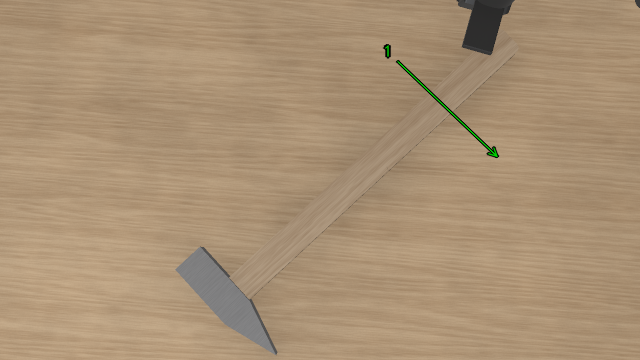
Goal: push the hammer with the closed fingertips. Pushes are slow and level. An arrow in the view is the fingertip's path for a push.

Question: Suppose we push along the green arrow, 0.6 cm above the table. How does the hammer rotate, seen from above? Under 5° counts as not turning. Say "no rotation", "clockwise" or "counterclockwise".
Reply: clockwise
